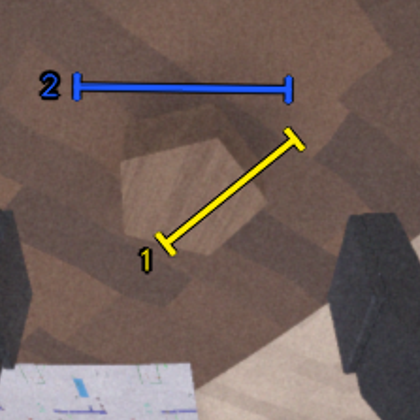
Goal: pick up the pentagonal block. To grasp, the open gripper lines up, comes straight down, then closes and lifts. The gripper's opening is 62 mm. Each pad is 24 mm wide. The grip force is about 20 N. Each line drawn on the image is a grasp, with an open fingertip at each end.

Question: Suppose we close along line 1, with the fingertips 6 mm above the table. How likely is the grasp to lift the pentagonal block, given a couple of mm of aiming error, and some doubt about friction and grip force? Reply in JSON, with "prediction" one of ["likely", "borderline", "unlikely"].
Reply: {"prediction": "likely"}
